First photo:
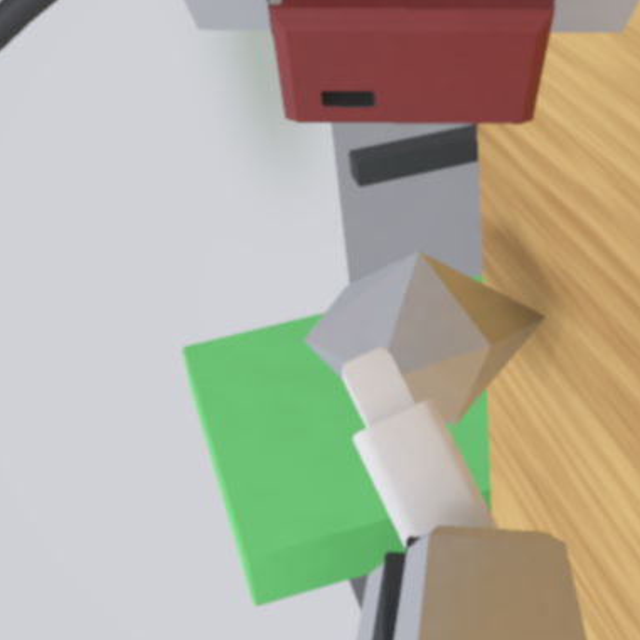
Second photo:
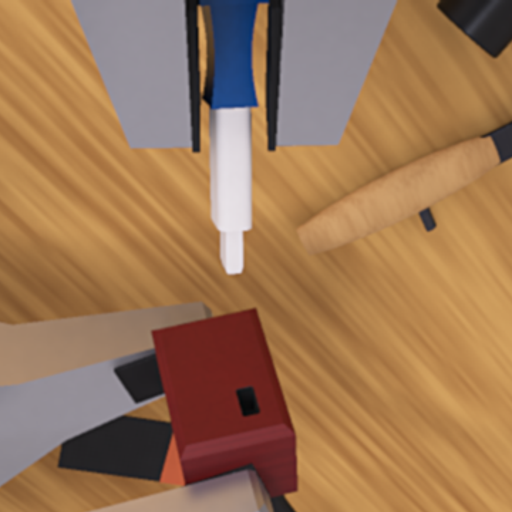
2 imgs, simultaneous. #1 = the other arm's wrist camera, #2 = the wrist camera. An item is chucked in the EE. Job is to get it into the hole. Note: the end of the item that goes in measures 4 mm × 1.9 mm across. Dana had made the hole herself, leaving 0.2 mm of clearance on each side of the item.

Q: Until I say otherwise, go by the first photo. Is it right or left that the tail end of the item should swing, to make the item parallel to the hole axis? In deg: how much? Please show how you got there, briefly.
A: Tip at [362, 357]
10 mm back along its center line: [420, 474]
If it were straight, that would be at [359, 483]
The difference has a component of 60.9 px right
At about 13.42 px/mm, that's 60.9 / 13.42 = 4.5 mm
Its tail end leans asin(4.5 / 10) = 27° that way, so its tip points left
=> 27° left
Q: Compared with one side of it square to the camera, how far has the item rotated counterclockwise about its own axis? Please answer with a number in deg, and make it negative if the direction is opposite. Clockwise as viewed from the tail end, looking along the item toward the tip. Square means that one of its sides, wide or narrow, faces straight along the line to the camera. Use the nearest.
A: -7
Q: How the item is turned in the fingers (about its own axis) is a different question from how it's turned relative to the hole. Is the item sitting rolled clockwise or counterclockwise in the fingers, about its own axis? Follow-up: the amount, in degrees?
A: 10° counterclockwise
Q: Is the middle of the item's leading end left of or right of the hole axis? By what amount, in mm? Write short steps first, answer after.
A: Tip at [362, 357], hole at [348, 99]
Gap along the axis ≈ 23.9 mm
Pushed straight in, it lands at [367, 99]
Its miss has a component of 19.5 px right
Scale that way ≈ 11.65 px/mm
Offset = 19.5 / 11.65 = 1.7 mm
=> 1.7 mm right
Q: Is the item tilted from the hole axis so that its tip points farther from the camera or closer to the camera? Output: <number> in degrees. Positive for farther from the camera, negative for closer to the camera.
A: -9
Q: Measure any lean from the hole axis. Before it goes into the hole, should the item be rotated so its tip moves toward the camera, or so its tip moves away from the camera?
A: It should be rotated so its tip moves away from the camera.
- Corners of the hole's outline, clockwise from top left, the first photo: [321, 91], [374, 91], [374, 107], [322, 106]
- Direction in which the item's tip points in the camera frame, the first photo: [-0.44, -0.87, 0.23]
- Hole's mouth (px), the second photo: [247, 401]
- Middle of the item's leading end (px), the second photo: [231, 268]
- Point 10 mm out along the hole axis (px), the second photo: [243, 354]
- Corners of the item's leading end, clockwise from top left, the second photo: [222, 264], [235, 263], [241, 272], [227, 273]
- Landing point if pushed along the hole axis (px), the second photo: [244, 391]
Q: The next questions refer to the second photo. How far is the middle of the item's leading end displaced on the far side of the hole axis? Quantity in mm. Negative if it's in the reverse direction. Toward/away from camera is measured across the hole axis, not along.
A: 1.7
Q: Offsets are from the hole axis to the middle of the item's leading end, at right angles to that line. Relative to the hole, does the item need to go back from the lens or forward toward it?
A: Forward toward the lens, 1.7 mm.
